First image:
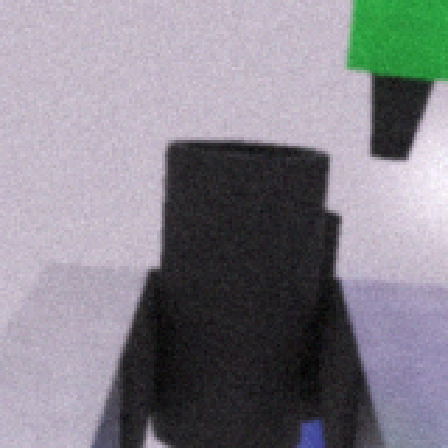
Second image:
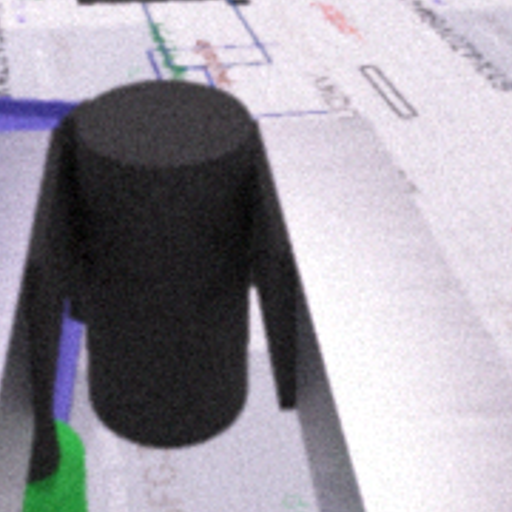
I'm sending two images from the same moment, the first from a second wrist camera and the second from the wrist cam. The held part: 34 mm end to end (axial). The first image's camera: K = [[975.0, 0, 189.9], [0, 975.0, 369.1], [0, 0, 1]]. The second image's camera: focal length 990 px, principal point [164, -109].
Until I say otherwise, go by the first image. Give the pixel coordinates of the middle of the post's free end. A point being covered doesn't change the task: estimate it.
[388, 158]
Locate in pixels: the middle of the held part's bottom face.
[248, 148]
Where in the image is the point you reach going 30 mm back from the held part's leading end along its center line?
[228, 398]
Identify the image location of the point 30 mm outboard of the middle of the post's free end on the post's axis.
[343, 410]
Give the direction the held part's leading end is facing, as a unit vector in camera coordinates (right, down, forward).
[0.06, -0.95, -0.31]
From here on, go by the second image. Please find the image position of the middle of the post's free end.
[32, 396]
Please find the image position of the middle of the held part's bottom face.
[168, 386]
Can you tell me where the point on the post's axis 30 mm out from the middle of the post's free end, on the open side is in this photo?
[33, 165]
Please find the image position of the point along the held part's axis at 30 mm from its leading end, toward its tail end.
[165, 155]
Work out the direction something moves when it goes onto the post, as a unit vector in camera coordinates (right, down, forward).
[-0.04, 0.96, 0.28]
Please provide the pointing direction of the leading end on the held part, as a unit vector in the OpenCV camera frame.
[0.01, 0.96, 0.28]
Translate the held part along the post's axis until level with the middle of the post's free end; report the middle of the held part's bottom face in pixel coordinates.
[167, 392]
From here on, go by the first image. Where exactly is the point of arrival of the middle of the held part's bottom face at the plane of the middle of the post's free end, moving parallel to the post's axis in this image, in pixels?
[249, 140]
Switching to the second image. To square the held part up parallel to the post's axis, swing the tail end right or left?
Right
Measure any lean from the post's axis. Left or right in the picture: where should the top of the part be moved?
Right
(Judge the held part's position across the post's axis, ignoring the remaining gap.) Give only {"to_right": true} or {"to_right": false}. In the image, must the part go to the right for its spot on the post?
{"to_right": false}
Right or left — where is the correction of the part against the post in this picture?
Left
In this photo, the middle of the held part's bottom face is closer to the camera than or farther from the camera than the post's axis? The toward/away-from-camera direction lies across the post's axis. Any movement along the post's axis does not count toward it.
Farther
